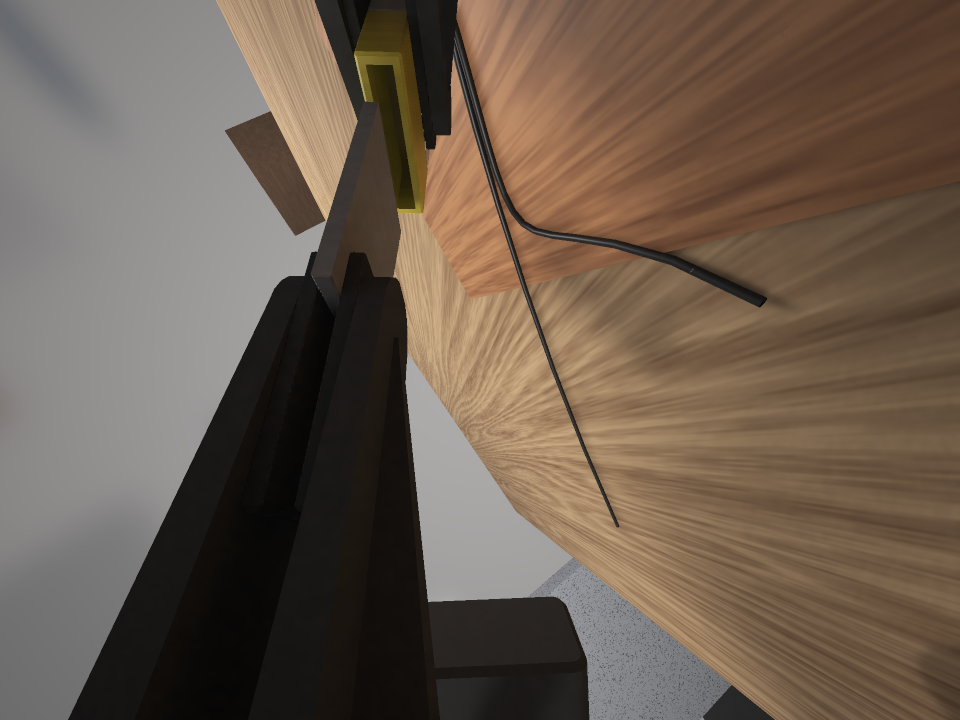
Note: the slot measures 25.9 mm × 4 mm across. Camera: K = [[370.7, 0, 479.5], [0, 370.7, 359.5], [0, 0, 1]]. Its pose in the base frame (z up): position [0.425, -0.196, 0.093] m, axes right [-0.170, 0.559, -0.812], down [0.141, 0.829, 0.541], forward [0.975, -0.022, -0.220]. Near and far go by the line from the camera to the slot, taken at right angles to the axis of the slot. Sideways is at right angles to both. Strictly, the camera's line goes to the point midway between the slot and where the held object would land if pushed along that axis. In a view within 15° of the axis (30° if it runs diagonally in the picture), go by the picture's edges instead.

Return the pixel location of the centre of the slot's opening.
(394, 149)
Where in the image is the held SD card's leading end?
(385, 176)
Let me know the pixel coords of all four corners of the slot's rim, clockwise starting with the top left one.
(365, 64), (392, 65), (415, 209), (396, 208)
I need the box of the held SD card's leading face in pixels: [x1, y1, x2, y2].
[363, 100, 401, 231]
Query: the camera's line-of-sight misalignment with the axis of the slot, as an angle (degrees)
34
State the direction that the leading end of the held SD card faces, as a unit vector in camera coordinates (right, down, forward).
[0.03, -0.89, 0.46]
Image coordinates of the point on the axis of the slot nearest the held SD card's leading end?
(390, 175)
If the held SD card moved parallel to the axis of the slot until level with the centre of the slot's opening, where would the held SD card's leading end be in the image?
(390, 150)
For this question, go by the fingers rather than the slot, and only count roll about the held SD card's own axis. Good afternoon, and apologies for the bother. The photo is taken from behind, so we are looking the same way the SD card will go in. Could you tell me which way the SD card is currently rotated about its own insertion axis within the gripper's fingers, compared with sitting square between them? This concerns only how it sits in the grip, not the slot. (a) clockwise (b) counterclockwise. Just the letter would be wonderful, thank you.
a
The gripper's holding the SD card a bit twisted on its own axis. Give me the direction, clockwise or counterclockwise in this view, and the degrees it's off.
Clockwise, 2°
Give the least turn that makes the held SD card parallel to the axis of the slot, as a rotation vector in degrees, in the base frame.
[-1, -1, 0]
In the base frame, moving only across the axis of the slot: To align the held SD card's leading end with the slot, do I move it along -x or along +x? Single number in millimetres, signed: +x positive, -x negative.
-0.4
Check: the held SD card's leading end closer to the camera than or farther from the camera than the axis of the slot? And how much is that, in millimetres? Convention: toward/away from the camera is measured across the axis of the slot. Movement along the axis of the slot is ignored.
0.6 mm farther
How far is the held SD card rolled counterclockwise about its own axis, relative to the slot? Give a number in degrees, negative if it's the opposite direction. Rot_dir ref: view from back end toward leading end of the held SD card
-2
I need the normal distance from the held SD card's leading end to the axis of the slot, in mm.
0.9
